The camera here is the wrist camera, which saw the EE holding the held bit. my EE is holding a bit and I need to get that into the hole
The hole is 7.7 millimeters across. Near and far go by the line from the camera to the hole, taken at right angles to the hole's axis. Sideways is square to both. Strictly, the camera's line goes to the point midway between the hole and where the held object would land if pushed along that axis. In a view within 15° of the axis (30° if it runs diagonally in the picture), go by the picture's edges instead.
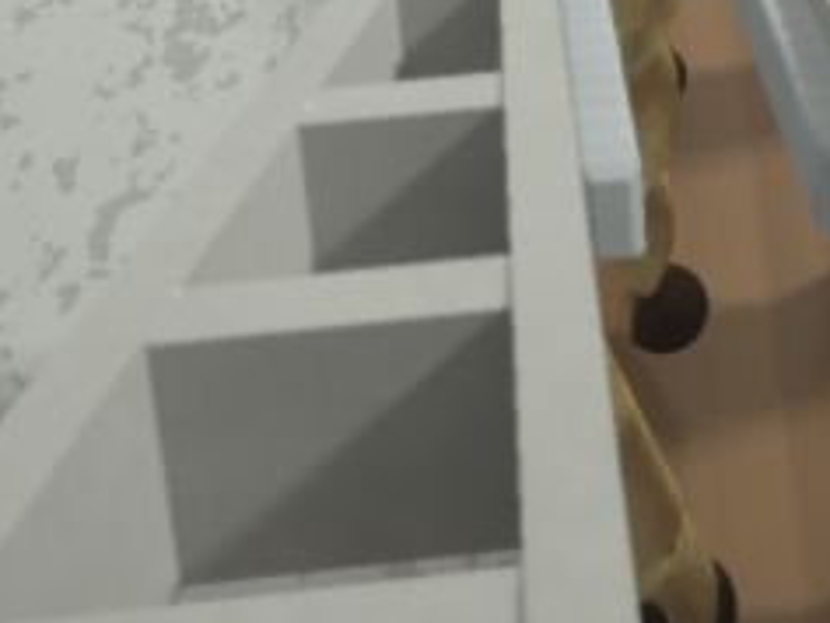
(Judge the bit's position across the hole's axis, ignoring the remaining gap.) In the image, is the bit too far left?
Yes
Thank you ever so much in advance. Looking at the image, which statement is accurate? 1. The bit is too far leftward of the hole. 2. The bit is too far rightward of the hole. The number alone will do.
1
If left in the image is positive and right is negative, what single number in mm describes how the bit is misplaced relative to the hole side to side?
+0.8 mm
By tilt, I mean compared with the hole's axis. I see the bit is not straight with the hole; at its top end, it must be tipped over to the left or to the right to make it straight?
It must be tipped to the left.
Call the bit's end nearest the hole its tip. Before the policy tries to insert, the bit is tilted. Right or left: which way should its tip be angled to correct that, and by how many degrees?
Right, 11 degrees
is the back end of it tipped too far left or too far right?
right
